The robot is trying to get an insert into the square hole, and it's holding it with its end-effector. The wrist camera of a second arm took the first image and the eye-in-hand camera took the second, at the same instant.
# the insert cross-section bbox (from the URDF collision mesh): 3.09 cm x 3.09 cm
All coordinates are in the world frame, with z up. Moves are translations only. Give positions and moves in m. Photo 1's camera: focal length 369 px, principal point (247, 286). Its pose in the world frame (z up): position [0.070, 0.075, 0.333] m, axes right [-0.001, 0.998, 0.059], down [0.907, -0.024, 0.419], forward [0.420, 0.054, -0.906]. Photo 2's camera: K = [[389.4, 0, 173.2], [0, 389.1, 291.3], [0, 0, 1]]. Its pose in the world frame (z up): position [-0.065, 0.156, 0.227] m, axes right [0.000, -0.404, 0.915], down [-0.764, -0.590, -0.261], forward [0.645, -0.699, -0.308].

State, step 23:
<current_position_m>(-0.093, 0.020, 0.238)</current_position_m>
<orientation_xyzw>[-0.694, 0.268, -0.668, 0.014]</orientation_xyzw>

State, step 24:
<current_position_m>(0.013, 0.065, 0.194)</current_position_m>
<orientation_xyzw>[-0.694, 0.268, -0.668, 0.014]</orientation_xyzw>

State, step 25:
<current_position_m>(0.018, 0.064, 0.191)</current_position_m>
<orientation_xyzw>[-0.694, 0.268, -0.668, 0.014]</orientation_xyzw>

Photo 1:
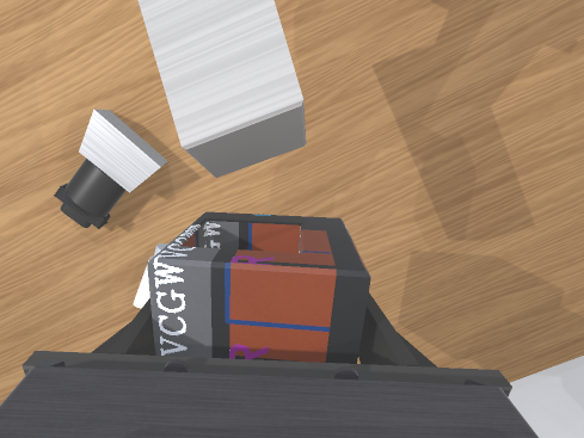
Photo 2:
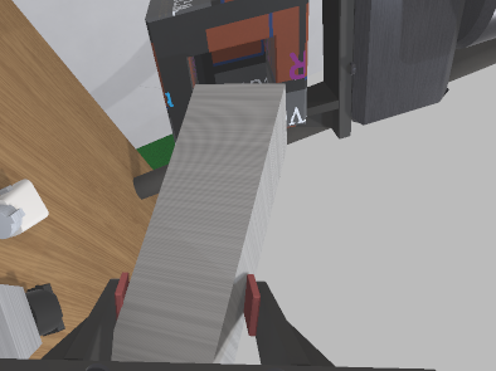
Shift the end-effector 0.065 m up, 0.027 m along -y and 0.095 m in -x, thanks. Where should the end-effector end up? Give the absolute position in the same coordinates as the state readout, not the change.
(-0.077, 0.037, 0.256)
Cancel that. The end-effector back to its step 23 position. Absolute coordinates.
(-0.093, 0.020, 0.238)
